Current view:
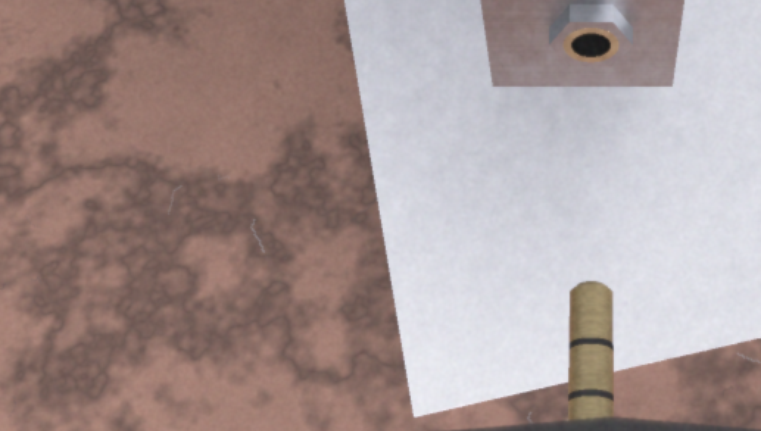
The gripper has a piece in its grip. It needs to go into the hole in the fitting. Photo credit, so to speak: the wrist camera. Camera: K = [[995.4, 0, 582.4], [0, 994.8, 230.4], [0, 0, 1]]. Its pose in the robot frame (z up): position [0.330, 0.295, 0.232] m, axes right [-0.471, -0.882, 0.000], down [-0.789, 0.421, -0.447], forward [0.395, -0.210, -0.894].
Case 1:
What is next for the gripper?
It's lined up and straight, so slide it straight in.
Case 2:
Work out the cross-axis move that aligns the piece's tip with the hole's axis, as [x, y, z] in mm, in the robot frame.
[0.0, 0.0, -0.1]
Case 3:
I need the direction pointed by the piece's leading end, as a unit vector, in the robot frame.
[0.88, -0.48, 0.00]
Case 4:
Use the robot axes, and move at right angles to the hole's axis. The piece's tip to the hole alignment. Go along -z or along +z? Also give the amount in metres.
0.000 m
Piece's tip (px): x=591, y=286
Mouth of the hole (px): x=591, y=45
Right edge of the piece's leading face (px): x=606, y=287
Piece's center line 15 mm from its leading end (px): x=590, y=385
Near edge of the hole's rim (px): x=591, y=32
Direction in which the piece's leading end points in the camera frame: [0.01, -0.90, 0.44]
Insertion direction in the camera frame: [0.00, -0.89, 0.45]
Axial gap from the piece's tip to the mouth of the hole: 0.044 m
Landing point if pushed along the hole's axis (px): x=591, y=45
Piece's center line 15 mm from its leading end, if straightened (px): x=591, y=385
